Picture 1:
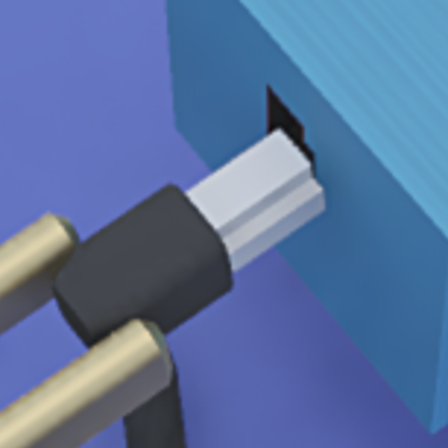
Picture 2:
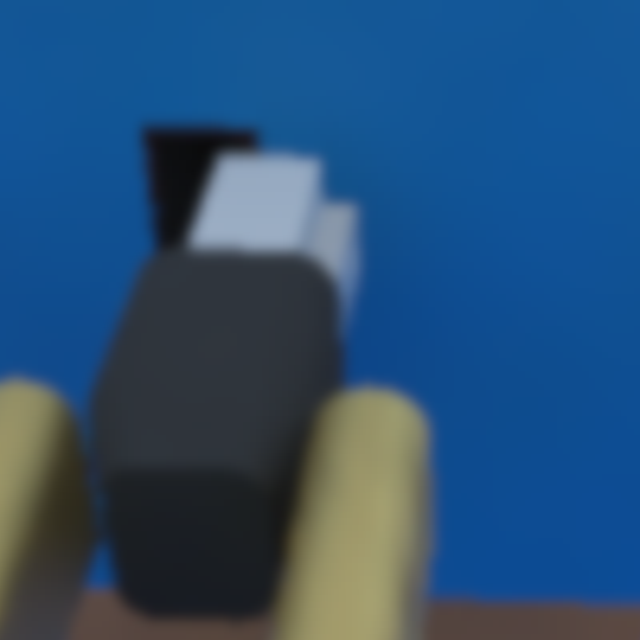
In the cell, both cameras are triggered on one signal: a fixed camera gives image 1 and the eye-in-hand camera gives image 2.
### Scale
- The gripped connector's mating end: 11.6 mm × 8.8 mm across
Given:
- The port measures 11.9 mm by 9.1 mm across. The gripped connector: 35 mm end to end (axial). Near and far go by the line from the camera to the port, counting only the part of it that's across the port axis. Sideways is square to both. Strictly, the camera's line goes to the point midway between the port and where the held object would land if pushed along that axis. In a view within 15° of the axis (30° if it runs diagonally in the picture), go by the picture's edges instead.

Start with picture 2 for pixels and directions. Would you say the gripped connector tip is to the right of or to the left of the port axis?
right

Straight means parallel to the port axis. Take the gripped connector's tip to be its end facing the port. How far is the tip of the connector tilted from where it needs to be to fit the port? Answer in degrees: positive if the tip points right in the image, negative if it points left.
-3°

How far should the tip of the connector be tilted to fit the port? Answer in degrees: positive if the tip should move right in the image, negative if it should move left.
+3°

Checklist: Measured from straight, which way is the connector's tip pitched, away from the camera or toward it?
The tip is pitched 4° toward the camera.

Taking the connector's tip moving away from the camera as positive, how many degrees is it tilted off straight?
-4°

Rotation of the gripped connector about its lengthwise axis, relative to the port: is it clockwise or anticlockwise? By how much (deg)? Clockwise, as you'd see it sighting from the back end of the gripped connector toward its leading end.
0°
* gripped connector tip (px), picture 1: x=299, y=169
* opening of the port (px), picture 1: x=285, y=133
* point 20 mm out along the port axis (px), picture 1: x=156, y=211
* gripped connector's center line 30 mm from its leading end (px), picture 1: x=106, y=301
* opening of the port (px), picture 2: x=207, y=216
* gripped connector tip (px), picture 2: x=277, y=233
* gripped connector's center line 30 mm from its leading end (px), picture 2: x=205, y=492
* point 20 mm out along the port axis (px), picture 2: x=145, y=347
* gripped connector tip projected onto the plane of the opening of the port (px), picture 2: x=281, y=224
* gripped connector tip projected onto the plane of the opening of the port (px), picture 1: x=309, y=162
